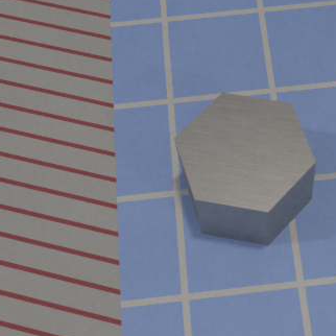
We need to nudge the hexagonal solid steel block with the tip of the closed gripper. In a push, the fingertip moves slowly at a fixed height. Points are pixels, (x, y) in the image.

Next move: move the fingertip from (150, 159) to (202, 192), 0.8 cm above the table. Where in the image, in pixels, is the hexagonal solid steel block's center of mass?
(245, 170)

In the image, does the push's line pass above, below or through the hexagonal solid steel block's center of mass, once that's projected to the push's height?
Below it

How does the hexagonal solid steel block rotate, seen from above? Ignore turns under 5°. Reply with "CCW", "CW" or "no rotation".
CCW
